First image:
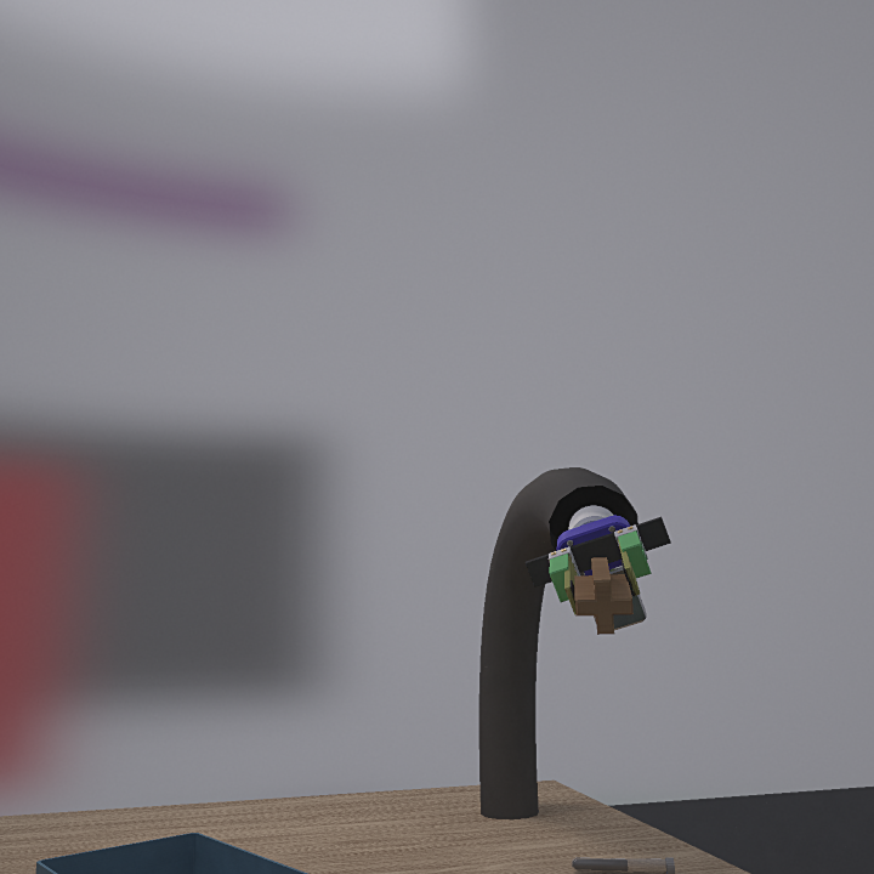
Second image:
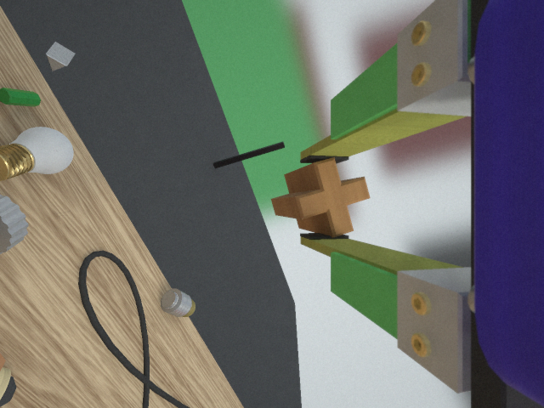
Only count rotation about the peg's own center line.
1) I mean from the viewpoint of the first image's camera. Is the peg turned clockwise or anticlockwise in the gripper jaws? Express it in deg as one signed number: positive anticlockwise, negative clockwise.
-16
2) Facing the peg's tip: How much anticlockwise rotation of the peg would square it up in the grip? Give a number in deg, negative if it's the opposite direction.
+16
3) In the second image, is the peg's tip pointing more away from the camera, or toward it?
away
